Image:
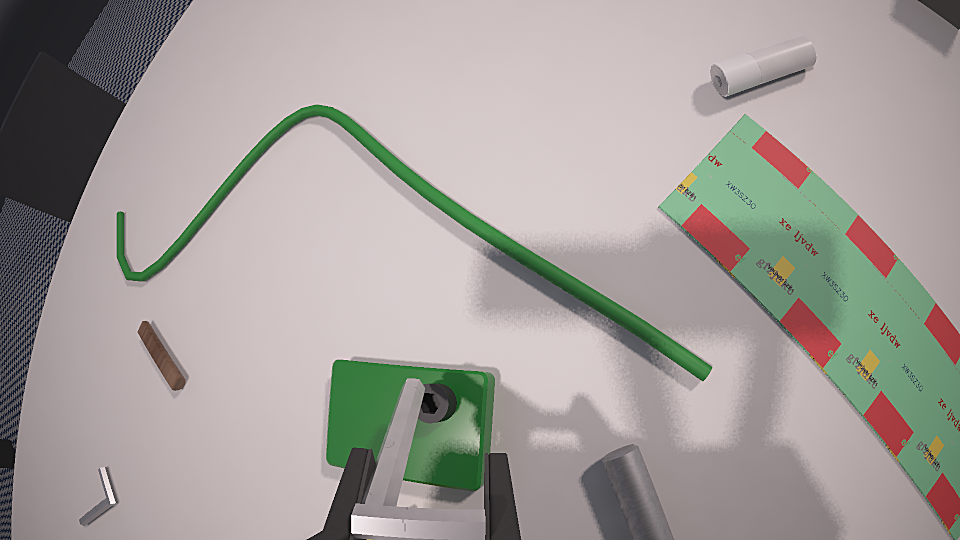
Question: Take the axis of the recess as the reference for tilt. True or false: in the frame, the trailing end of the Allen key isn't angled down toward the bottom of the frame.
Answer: False
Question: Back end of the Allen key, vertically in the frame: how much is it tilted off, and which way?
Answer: 27°, down
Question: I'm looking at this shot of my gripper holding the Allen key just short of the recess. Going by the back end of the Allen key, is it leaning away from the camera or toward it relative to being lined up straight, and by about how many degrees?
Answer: Toward the camera, 14°
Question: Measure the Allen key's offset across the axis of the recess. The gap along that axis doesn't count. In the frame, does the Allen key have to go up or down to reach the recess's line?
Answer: It has to go down in the frame.
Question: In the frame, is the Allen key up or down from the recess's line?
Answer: It's up from the line in the frame.
